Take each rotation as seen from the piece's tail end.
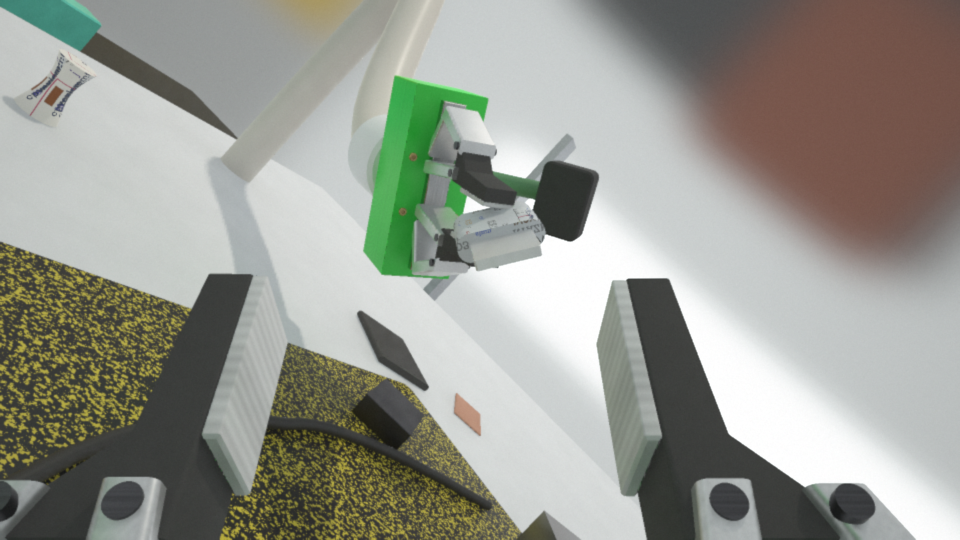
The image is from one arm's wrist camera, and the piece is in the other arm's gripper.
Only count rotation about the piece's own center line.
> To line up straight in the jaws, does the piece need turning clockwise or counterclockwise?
Counterclockwise

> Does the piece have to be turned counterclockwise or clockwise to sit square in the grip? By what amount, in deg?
Counterclockwise, 25°
